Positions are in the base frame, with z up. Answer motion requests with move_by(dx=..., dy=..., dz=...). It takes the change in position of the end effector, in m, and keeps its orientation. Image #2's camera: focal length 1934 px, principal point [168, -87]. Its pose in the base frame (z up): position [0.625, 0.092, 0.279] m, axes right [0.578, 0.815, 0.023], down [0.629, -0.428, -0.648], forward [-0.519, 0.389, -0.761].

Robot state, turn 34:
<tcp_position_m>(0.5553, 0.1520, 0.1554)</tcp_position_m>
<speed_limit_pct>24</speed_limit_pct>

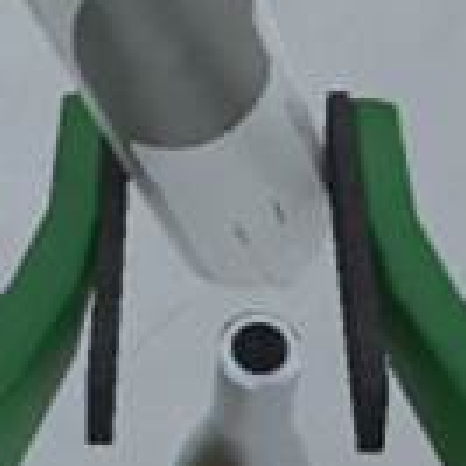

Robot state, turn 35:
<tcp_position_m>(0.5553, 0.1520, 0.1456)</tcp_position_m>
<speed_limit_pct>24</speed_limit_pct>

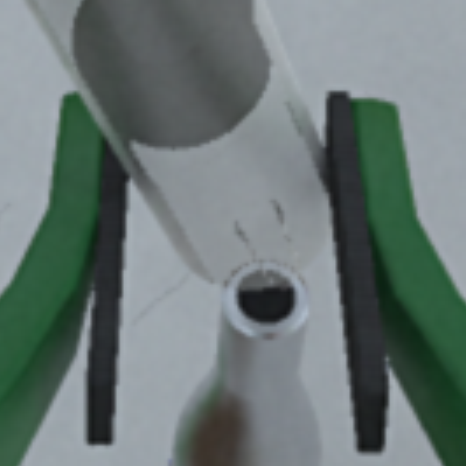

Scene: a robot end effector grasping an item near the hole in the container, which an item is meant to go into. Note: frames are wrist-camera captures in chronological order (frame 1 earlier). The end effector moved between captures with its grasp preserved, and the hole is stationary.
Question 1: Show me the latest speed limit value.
24%
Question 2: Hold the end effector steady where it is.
move_by(dx=0.0000, dy=0.0000, dz=0.0000)
